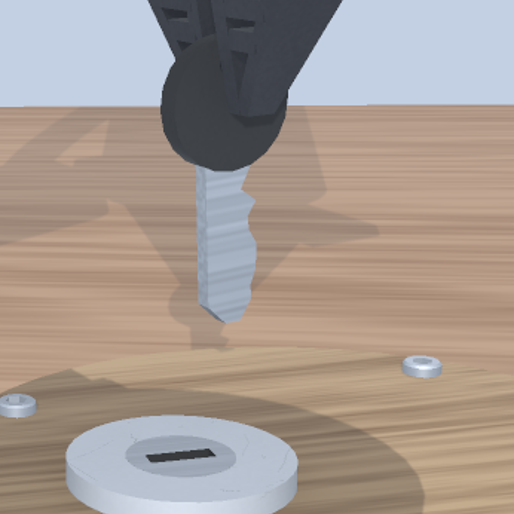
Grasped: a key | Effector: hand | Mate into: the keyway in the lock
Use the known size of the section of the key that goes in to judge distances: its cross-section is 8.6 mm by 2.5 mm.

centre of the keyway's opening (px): (180, 455)
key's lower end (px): (228, 319)
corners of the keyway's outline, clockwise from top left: (144, 455), (208, 448), (216, 456), (151, 463)
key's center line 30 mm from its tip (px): (225, 120)
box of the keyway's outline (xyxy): [144, 448, 216, 463]
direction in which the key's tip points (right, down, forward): [0.07, 0.96, 0.29]
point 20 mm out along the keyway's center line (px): (182, 312)
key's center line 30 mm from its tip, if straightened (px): (232, 119)
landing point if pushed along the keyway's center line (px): (226, 386)

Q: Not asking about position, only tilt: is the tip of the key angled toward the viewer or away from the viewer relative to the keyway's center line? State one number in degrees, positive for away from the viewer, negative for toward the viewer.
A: +1.4

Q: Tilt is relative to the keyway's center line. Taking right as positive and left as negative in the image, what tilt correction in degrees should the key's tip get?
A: -1.9°

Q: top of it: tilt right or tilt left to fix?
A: right

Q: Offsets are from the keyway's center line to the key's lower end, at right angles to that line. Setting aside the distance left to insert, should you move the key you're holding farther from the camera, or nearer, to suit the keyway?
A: Nearer

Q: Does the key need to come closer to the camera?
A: Yes.

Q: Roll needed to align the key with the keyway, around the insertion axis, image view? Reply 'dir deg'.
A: cw 14.6
